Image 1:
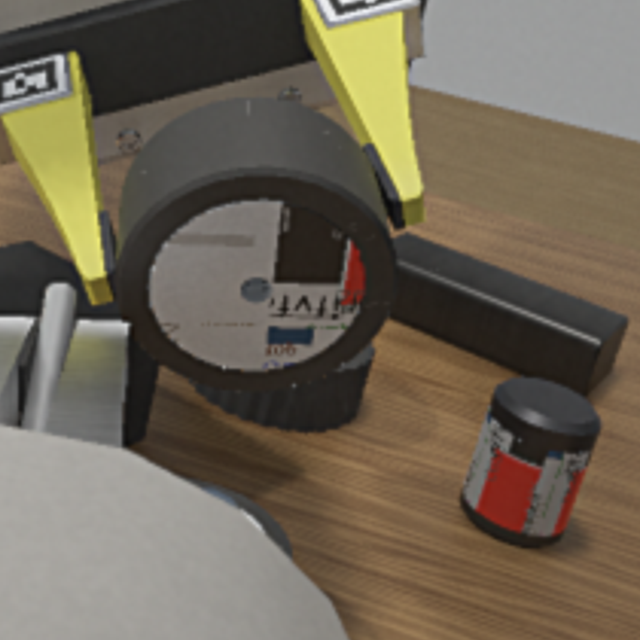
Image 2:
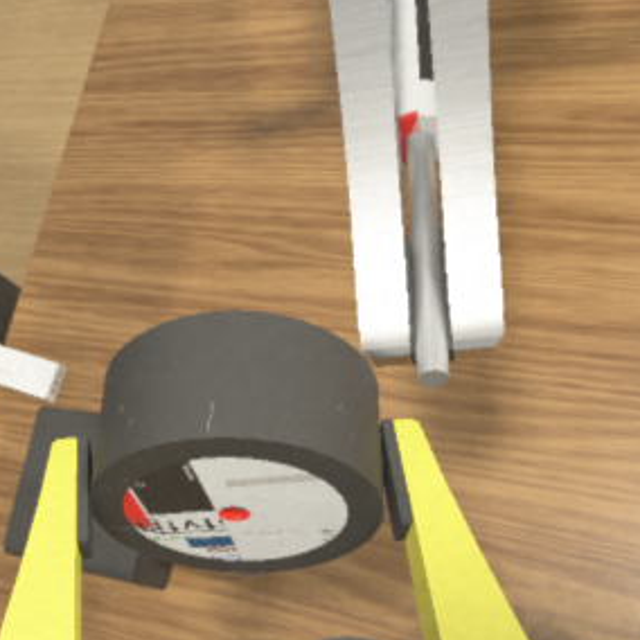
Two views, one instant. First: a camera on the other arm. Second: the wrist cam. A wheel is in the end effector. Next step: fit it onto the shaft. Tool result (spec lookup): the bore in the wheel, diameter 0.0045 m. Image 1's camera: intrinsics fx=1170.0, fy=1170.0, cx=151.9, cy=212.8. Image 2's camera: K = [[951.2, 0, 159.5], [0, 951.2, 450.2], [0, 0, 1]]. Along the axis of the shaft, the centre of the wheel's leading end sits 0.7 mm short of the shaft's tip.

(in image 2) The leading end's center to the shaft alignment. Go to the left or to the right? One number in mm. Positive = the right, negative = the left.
26.9

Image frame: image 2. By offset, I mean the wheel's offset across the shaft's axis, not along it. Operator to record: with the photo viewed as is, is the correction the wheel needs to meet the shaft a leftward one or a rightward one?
Rightward

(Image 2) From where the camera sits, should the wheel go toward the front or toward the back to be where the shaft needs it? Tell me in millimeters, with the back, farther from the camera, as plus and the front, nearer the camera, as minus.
-2.2 mm

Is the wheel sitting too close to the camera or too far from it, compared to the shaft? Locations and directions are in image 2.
Too far
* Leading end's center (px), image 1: [256, 290]
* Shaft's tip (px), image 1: [61, 295]
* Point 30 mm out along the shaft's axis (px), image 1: [80, 183]
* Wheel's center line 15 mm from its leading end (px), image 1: [250, 228]
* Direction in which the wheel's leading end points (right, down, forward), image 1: [-0.02, 0.56, -0.83]
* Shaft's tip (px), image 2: [433, 378]
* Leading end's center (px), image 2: [239, 393]
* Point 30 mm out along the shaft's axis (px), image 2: [444, 582]
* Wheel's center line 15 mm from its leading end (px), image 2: [235, 483]
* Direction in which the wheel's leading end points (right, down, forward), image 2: [0.08, -0.86, 0.51]
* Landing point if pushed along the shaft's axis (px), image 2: [239, 388]
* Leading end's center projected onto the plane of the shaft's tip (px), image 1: [256, 293]
